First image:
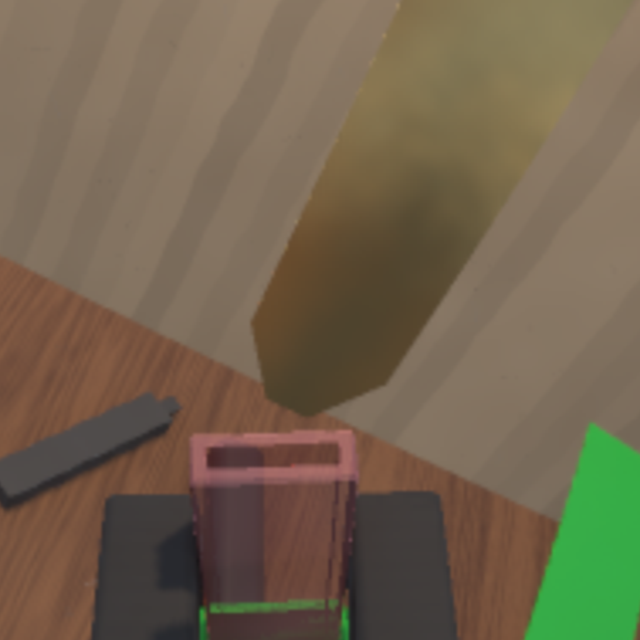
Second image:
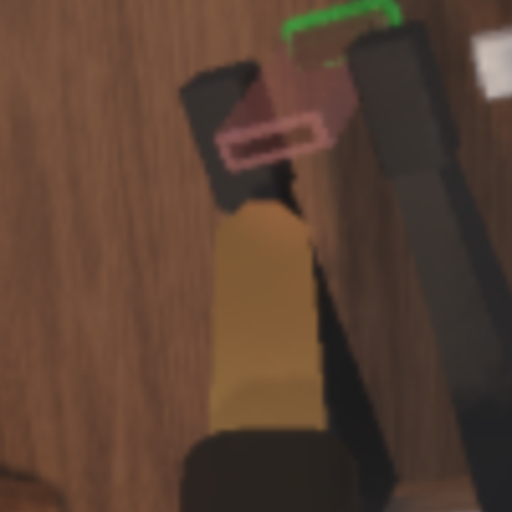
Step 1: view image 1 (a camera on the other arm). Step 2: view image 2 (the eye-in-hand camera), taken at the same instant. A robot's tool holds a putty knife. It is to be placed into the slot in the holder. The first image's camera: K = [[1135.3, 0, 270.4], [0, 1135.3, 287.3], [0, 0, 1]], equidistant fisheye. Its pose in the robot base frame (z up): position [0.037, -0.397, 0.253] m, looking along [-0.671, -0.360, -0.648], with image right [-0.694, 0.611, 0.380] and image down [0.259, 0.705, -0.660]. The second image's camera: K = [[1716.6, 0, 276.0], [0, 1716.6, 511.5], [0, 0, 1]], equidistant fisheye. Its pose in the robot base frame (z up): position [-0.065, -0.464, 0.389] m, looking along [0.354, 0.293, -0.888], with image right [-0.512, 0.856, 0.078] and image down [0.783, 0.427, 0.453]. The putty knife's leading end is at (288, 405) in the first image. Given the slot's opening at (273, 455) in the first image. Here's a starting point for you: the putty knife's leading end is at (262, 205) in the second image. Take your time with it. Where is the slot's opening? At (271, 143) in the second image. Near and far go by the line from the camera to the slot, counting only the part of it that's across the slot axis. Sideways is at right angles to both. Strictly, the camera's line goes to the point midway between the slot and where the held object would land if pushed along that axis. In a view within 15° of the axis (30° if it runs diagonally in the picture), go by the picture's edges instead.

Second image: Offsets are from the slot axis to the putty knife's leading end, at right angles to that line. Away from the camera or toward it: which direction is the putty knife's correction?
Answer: Toward the camera.
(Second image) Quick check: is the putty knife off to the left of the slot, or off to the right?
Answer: It's off to the right.
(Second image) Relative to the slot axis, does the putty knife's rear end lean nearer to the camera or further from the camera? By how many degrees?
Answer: Nearer, 12°
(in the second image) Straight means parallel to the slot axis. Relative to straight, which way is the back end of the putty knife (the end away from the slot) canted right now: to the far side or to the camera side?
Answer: Camera side
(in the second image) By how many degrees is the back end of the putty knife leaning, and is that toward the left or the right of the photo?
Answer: 13°, toward the right.
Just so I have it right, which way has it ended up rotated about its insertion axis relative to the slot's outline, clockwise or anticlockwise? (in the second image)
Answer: Clockwise
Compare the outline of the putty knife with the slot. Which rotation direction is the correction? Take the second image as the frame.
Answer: Counterclockwise
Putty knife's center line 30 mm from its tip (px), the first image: (441, 132)
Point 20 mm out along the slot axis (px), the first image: (272, 307)
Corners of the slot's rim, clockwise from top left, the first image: (205, 446), (339, 441), (341, 464), (205, 469)
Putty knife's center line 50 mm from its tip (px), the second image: (267, 418)
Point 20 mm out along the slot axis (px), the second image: (224, 214)
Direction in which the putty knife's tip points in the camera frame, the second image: [-0.02, -0.56, 0.83]
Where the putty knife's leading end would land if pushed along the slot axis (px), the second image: (288, 163)
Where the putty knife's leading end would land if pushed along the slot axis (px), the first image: (287, 485)
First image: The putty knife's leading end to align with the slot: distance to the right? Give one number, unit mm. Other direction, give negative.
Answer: -1.2
